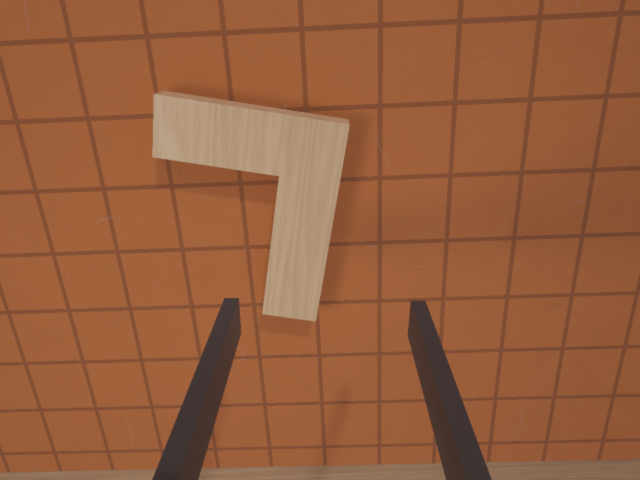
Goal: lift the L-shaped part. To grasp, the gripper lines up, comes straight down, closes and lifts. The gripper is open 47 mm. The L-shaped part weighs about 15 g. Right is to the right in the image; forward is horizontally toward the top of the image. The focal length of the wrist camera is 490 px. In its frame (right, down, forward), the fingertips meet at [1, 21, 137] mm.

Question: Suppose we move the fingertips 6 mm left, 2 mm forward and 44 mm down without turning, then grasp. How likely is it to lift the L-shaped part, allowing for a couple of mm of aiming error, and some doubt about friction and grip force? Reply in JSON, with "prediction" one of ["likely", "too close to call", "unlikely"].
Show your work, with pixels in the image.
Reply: Open fingertips: [243, 245] and [373, 246]
Their height above the table: 7 mm
Way in: clear.
The fingers overlap it by 3 mm from their tips.
Width at the pads: 21 mm
Once gripped, the pads press on it about 5° from head-on.
Weight: about 15 g
Center of mass: [274, 191], 22 mm horizontally from the middle of where it's gripped
The pads can hold that.
Answer: {"prediction": "likely"}
